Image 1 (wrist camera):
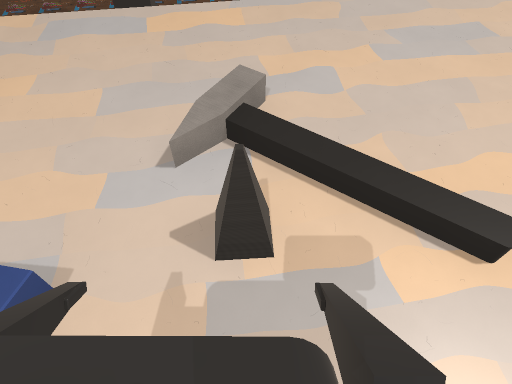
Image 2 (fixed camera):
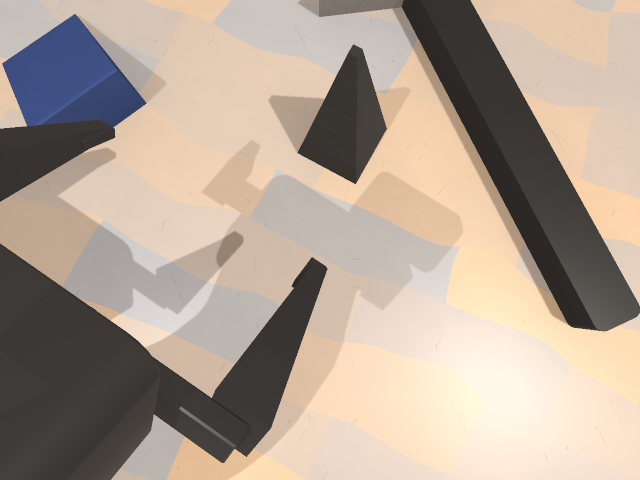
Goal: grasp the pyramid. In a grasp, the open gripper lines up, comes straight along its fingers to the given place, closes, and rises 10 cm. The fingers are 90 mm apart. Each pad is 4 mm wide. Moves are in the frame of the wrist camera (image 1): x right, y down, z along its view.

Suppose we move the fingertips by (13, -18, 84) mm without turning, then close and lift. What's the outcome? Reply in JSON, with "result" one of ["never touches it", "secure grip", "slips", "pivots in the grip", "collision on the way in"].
{"result": "never touches it"}

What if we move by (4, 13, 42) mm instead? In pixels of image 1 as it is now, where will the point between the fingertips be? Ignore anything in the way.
(221, 289)

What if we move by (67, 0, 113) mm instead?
(319, 243)

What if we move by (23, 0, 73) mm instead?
(258, 253)

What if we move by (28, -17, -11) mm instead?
(274, 247)
